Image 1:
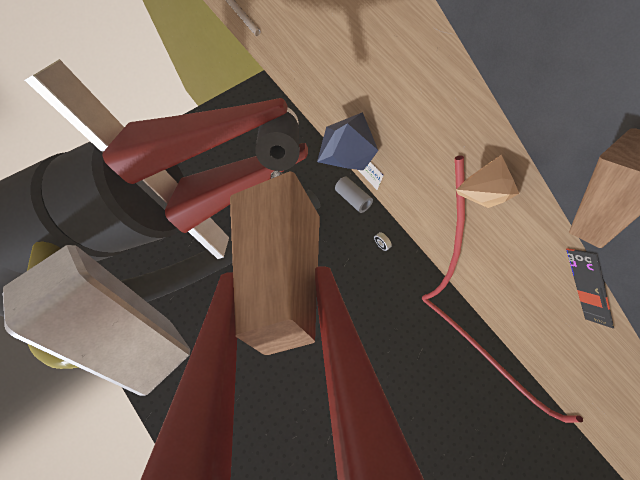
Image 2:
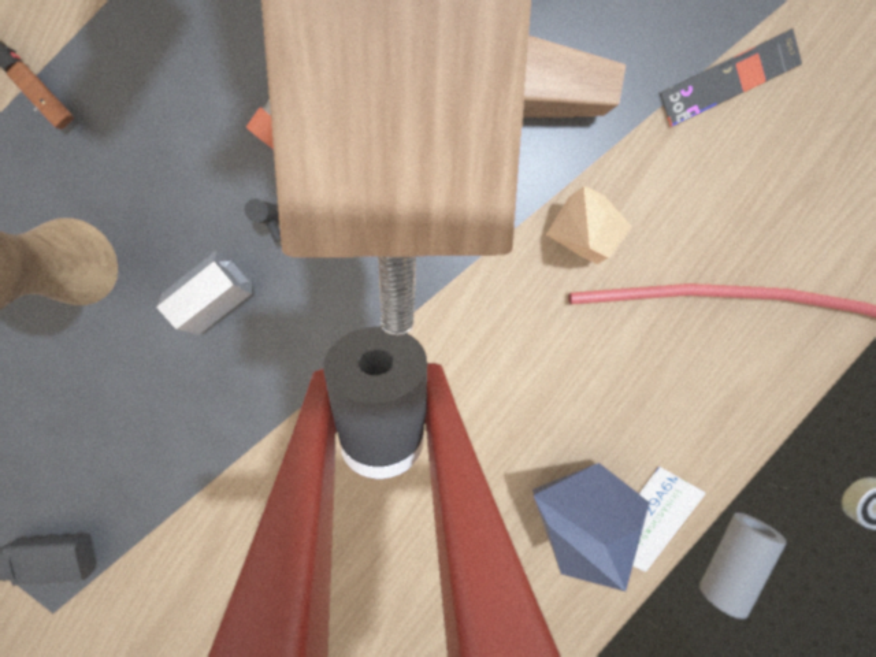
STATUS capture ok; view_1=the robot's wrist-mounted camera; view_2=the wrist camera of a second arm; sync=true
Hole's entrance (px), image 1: (277, 152)
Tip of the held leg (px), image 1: (277, 175)
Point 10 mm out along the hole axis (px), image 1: (276, 164)
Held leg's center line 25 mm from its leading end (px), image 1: (277, 212)
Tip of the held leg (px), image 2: (397, 324)
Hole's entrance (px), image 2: (376, 361)
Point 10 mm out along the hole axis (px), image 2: (373, 324)
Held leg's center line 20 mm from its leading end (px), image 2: (397, 221)
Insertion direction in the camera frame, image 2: [-0.05, 0.73, 0.68]
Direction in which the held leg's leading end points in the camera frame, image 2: [-0.06, 0.75, 0.66]
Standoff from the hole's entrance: 12 mm
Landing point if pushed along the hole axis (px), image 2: (398, 367)
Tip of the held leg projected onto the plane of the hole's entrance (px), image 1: (277, 161)
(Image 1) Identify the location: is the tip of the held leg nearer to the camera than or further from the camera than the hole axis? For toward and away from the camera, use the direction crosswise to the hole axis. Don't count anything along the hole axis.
Further
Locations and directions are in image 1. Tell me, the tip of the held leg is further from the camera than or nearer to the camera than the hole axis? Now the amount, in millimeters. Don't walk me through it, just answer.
5 mm further
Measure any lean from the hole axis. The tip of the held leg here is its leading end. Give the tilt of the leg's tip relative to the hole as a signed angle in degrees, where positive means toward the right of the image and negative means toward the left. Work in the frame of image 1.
-2°
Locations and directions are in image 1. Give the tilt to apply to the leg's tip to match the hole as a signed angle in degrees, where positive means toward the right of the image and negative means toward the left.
+2°
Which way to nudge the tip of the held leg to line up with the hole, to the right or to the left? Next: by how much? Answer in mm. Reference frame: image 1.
0 mm
